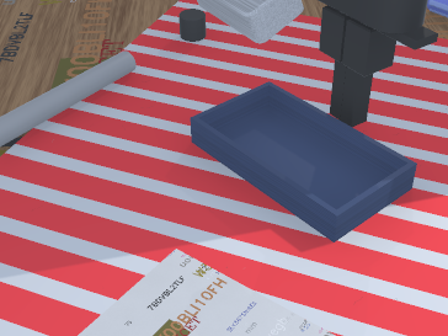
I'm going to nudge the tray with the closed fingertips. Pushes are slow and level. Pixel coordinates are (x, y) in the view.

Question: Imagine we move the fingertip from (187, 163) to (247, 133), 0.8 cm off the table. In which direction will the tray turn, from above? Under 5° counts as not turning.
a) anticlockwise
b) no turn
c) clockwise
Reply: c

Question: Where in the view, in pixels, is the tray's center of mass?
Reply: (297, 156)
